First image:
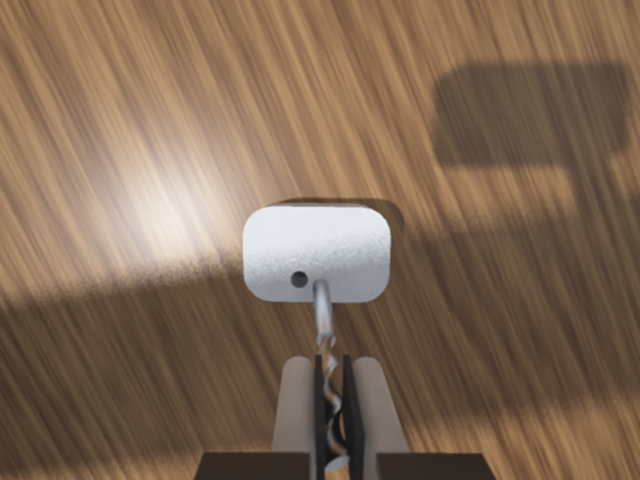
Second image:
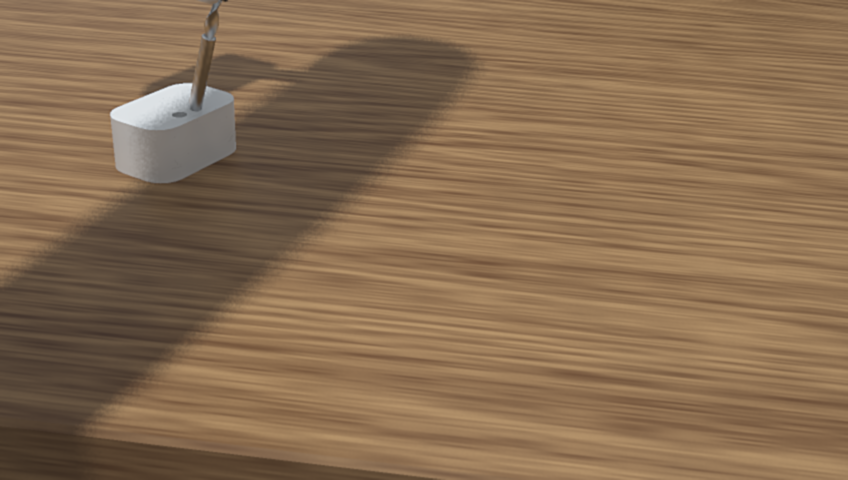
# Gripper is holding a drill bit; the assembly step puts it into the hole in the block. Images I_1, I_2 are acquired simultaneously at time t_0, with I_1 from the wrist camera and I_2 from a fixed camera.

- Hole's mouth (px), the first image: (299, 279)
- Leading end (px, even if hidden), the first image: (320, 285)
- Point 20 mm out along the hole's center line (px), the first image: (296, 292)
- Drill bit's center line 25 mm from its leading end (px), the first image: (323, 320)
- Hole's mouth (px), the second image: (179, 114)
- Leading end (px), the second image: (194, 108)
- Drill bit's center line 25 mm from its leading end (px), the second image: (204, 60)
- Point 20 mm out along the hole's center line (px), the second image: (176, 72)
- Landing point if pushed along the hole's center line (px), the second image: (194, 110)
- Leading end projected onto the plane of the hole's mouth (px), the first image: (320, 284)
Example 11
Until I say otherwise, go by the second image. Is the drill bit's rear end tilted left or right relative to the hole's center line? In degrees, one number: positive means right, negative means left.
13
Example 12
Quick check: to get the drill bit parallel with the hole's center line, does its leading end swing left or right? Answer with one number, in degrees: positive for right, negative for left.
13
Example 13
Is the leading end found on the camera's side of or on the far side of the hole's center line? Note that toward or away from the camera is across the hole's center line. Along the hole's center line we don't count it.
Far side
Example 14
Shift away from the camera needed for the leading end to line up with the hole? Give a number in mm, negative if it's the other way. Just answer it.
-4.7
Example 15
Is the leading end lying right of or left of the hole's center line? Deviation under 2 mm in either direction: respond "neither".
Right
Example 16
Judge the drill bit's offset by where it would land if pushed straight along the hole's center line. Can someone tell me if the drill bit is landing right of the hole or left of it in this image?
It's landing right of it.
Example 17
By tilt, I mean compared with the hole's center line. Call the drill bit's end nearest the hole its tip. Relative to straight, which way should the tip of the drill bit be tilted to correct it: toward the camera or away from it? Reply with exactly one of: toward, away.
toward
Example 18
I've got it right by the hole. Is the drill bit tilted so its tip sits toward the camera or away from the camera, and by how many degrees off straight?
Tip away from the camera, 8°
